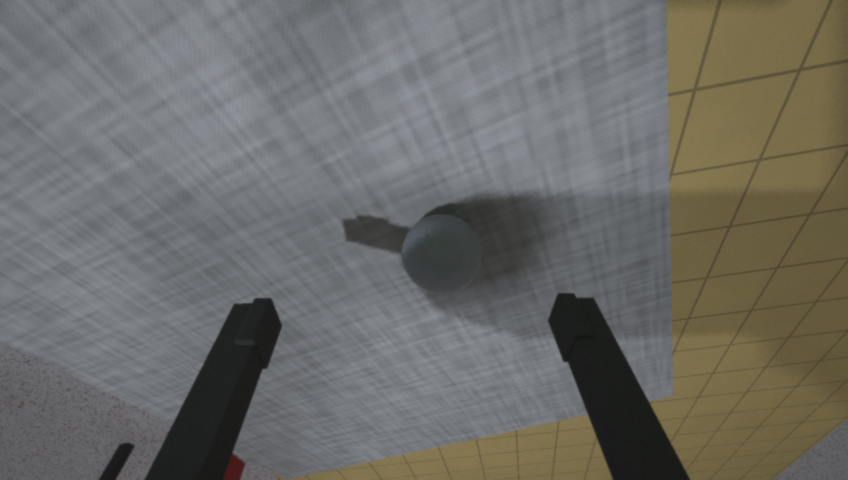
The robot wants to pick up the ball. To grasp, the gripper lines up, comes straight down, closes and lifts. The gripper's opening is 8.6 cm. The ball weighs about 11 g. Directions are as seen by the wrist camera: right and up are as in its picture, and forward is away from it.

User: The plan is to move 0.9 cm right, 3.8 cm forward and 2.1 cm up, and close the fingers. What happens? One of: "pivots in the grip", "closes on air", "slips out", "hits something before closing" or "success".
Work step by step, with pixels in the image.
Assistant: Open fingertips: (336, 242) and (540, 240)
Their height above the table: 0.9 cm
Way in: clear.
The fingers overlap it by 2.3 cm from their tips.
Width at the pads: 3.1 cm
Once gripped, the pads press on it head-on.
Weight: about 11 g
Center of mass: (441, 253), 0.1 cm horizontally from the middle of where it's gripped
The pads can hold that.
Answer: success

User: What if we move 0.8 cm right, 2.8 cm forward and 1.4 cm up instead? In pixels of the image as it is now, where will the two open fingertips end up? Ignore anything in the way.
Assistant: (327, 262) and (544, 259)

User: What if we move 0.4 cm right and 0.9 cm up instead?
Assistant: (290, 284) and (564, 279)

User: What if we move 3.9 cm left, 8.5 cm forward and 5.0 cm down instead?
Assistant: (270, 371) and (427, 368)

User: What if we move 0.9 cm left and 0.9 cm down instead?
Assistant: (247, 341) and (522, 335)
